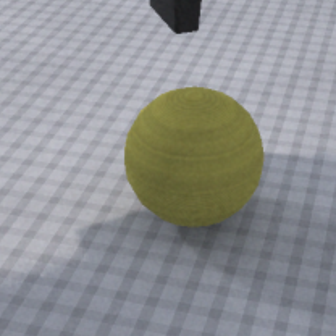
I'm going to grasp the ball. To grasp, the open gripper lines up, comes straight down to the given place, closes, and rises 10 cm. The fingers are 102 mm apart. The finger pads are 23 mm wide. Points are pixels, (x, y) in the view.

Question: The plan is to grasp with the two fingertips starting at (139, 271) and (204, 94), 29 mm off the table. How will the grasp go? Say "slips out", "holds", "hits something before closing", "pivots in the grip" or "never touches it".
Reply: holds
